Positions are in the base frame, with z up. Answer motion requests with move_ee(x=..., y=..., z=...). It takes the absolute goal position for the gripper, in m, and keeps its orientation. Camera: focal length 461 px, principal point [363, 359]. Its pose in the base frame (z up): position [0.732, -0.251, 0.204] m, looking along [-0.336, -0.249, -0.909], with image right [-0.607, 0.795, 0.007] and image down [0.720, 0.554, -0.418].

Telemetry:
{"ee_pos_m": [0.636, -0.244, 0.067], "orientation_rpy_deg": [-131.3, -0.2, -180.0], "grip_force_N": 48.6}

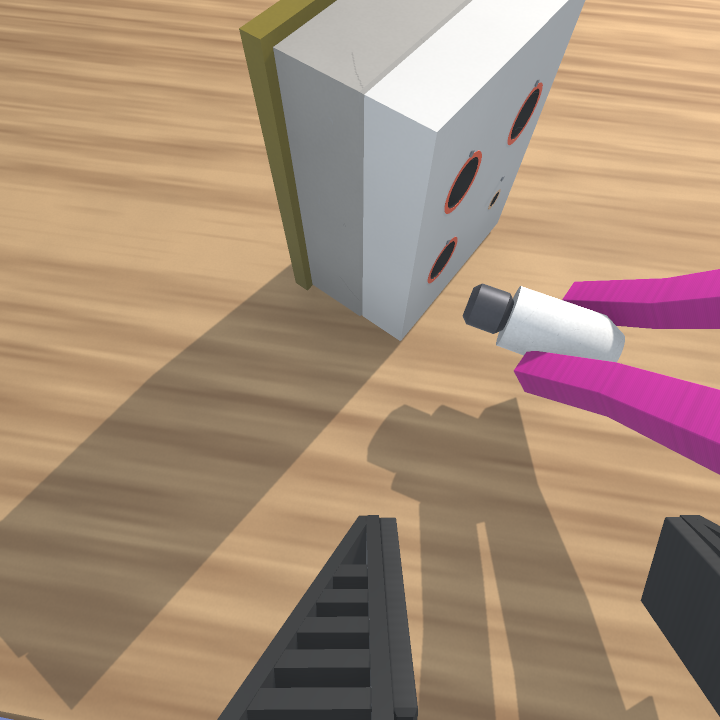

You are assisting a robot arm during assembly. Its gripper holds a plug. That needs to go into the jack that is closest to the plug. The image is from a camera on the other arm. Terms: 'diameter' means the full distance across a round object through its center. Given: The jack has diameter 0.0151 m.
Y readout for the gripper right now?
-0.244

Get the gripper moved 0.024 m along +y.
move_ee(x=0.636, y=-0.220, z=0.067)
